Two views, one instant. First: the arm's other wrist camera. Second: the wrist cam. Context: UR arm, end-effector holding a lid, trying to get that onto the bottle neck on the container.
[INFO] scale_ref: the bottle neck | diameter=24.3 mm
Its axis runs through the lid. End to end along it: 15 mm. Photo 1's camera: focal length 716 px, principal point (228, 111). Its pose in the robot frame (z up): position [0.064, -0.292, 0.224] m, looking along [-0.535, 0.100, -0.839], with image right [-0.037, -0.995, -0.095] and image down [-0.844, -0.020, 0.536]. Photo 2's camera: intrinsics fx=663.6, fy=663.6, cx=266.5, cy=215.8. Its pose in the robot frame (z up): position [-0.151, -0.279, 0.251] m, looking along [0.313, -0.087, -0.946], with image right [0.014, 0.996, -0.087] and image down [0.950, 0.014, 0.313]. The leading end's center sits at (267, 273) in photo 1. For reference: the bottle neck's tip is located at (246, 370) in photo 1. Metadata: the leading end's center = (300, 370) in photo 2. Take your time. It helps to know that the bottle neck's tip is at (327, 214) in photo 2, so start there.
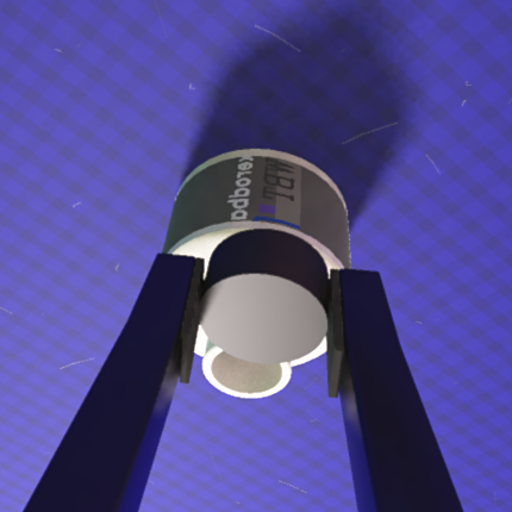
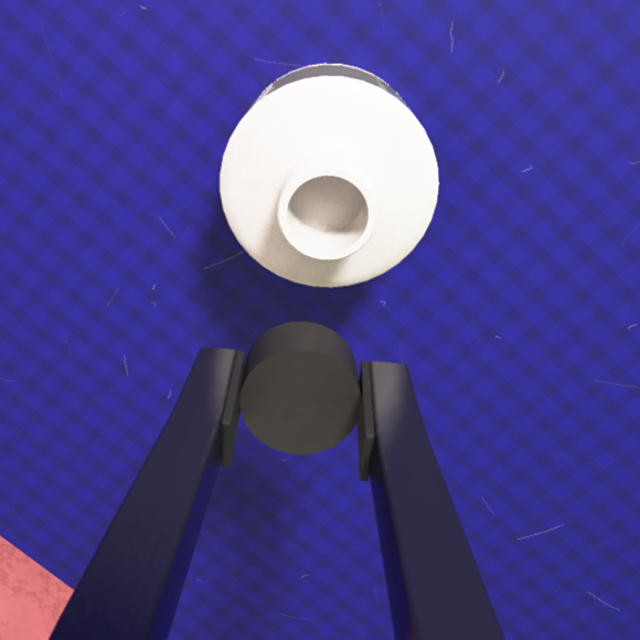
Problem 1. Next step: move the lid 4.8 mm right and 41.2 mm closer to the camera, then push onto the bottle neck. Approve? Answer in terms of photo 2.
No. Tilt the lid's tail end 2° left, pivoting on its leading end. Then make that move, and slide it straight on.
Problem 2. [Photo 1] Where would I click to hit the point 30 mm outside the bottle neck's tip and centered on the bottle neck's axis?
(237, 476)
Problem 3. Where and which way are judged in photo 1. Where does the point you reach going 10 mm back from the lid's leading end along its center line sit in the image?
(263, 305)
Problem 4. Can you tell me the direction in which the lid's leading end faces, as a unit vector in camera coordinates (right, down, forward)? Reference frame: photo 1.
[0.13, -0.53, 0.83]
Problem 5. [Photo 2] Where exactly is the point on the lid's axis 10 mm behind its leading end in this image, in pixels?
(300, 392)
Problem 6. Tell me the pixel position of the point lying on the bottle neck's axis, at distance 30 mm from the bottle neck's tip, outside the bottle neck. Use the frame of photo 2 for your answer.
(327, 261)
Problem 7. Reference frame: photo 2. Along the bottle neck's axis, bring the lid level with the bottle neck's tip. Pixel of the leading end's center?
(301, 363)
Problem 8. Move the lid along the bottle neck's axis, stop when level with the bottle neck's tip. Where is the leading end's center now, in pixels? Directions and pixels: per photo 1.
(268, 261)
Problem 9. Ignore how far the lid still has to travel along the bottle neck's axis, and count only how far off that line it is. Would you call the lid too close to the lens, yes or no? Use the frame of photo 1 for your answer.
Yes
